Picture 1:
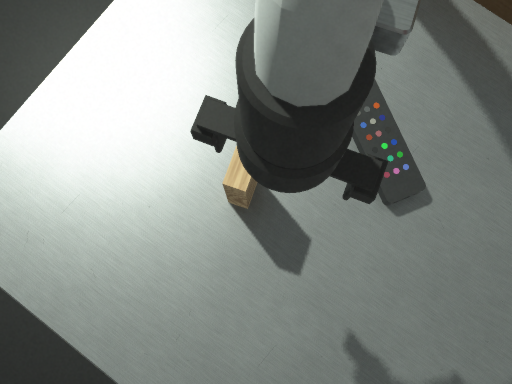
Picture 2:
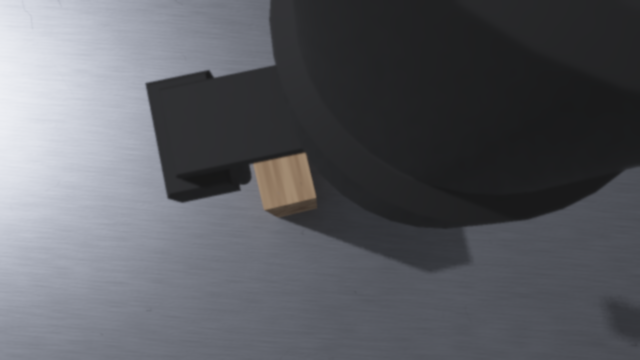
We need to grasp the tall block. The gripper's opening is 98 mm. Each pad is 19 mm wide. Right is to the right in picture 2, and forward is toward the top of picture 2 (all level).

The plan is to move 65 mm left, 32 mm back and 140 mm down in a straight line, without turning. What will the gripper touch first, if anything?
Nothing
